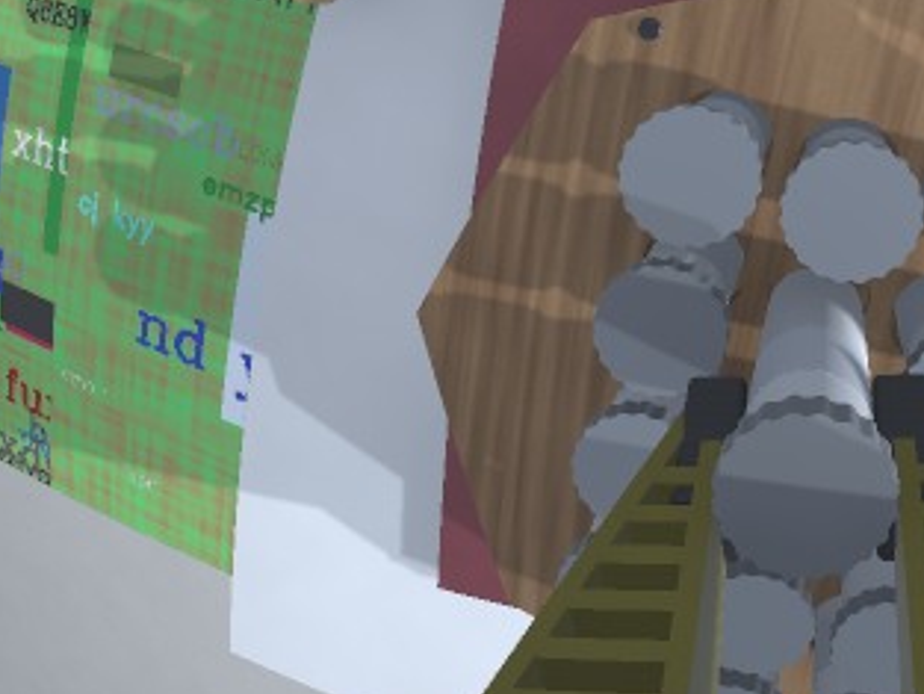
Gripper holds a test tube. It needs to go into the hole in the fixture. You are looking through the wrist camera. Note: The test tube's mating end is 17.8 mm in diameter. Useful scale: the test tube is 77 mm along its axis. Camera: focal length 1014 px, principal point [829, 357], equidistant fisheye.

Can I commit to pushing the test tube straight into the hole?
Yes. It's lined up and straight, so slide it straight in.
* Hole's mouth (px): [818, 294]
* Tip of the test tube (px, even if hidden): [815, 311]
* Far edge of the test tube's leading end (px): [813, 351]
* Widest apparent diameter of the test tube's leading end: 85 px
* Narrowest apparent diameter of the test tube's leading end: 81 px
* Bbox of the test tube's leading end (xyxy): [772, 270, 857, 351]
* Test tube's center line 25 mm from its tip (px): [812, 354]
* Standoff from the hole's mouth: 11.9 mm
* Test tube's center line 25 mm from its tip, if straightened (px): [812, 354]
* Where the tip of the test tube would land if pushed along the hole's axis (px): [816, 294]
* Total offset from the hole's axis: 0.5 mm
